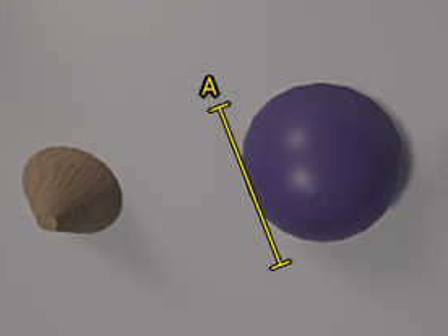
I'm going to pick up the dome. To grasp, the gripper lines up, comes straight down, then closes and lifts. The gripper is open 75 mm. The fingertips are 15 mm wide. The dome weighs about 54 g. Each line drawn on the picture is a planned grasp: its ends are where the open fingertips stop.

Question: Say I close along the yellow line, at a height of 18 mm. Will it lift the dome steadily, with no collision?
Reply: No
